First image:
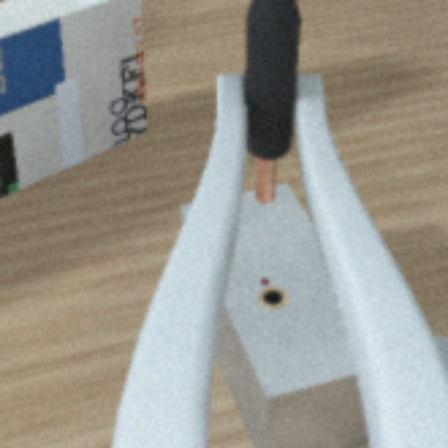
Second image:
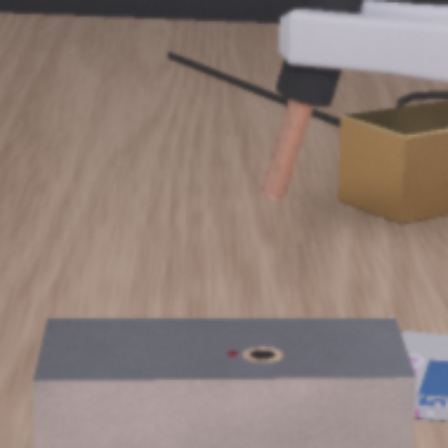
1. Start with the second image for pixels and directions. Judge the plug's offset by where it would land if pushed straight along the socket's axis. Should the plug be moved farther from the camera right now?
Yes
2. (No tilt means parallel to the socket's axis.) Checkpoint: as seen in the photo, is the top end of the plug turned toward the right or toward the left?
right
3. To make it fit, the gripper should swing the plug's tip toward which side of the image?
Right
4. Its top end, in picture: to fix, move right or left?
left
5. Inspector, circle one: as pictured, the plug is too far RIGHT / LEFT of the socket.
Right
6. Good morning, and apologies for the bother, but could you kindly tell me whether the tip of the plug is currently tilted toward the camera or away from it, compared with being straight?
Away
